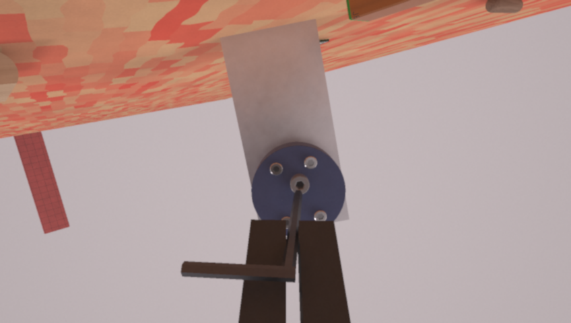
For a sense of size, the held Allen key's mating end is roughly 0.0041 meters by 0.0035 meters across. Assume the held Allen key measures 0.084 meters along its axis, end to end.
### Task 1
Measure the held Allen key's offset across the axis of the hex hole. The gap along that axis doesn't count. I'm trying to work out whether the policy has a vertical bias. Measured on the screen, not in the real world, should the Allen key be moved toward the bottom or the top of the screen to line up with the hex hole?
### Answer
Top
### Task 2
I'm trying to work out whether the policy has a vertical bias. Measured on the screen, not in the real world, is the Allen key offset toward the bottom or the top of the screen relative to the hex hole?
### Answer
Bottom
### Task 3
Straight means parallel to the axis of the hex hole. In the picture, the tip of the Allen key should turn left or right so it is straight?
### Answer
left
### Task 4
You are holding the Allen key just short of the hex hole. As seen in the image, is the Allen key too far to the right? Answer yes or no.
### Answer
No
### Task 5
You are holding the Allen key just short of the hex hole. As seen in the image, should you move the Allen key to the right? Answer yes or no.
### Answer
Yes
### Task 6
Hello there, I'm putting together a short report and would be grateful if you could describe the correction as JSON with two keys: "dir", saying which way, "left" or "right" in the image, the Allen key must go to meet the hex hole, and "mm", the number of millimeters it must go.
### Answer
{"dir": "right", "mm": 1}
